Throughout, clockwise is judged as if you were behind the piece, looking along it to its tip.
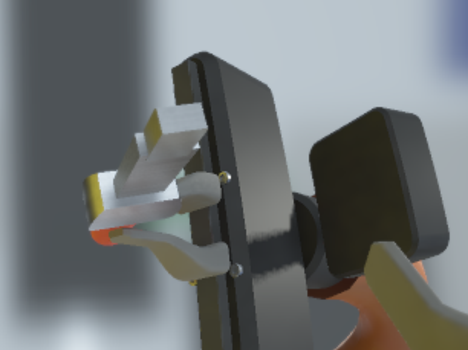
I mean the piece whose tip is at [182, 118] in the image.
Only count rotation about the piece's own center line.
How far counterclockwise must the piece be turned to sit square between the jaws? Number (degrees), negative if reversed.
7.1
